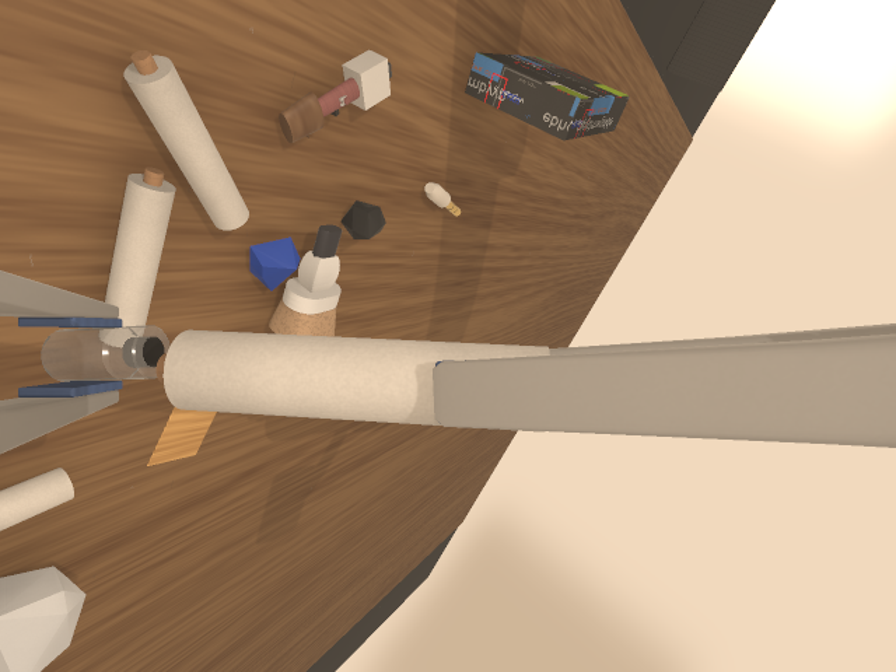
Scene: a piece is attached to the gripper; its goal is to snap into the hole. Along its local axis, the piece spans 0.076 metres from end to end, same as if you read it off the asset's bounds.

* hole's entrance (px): (153, 351)
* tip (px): (165, 368)
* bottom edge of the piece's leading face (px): (164, 384)
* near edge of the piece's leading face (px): (155, 369)
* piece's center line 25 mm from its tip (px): (284, 374)
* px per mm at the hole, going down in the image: 4.5
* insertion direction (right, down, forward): [-0.99, 0.04, 0.15]
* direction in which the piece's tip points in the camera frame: [-0.99, -0.05, 0.09]
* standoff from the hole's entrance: 9 mm
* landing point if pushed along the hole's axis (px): (126, 369)
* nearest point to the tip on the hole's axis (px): (191, 350)

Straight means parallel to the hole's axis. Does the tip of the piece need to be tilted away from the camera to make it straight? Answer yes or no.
yes

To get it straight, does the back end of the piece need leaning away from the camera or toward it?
Toward the camera

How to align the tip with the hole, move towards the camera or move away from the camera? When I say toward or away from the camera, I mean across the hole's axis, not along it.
away

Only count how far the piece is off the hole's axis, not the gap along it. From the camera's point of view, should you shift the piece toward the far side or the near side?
The far side

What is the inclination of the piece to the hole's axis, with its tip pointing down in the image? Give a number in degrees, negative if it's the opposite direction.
-4.9

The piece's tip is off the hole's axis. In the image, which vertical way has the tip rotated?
Up
